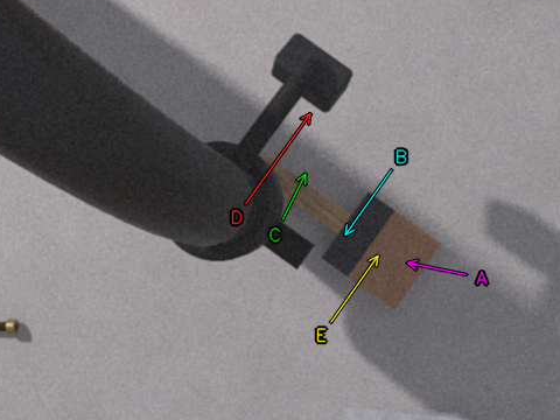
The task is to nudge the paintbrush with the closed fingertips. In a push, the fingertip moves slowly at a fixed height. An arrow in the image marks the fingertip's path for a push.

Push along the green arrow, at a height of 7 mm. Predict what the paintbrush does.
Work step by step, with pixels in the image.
The push goes from (282, 220) to (305, 174).
In the image, it goes mostly up.
The center of mass is at (350, 228).
The push's line passes left of the center of mass.
Pushing up, left of the center of mass, turns it clockwise.
Answer: It slides, and turns clockwise by about 20° (seen from above).
